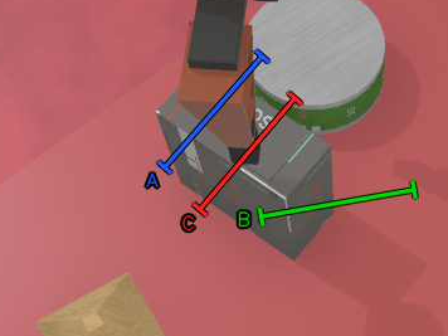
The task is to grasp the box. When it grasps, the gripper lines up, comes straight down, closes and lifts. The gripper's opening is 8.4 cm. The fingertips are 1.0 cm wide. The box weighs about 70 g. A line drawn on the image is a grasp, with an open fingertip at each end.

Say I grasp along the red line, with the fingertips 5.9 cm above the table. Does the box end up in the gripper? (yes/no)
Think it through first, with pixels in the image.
Open fingertips: [199, 209] and [294, 98]
Way in: clear.
The fingers overlap it by 2.4 cm from their tips.
Width at the pads: 3.8 cm
Once gripped, the pads press on it head-on.
Weight: about 70 g
Center of mass: [250, 165], 0.2 cm horizontally from the middle of where it's gripped
The pads can hold that.
Answer: yes
